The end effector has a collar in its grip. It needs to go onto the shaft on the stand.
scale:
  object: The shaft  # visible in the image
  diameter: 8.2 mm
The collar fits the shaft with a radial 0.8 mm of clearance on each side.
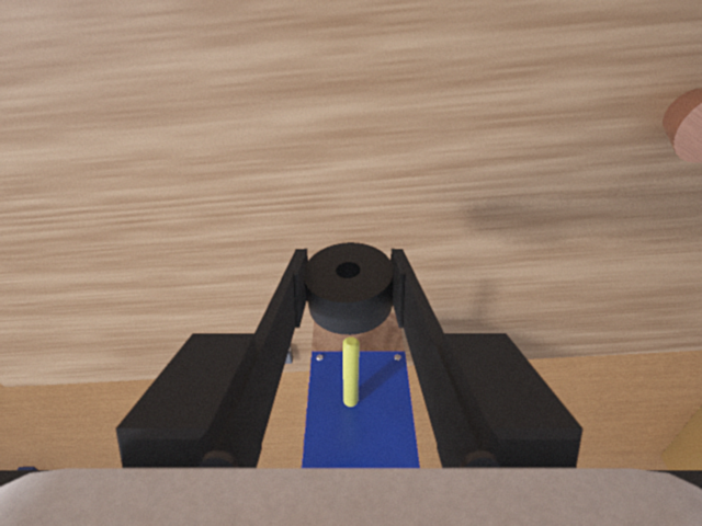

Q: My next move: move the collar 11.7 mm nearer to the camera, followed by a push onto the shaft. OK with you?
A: Not yet. That move goes the wrong way. Swing the collar's rear end 3° to the right, pivoting on its leading end. Shift the collar 11.7 mm further from the camera. Then push it straight on.
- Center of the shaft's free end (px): [351, 341]
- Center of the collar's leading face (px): [350, 302]
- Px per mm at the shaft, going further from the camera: 1.6
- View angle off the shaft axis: 39°
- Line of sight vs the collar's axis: 44°
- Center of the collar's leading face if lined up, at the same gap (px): [351, 283]
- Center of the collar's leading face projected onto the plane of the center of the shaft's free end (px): [350, 360]
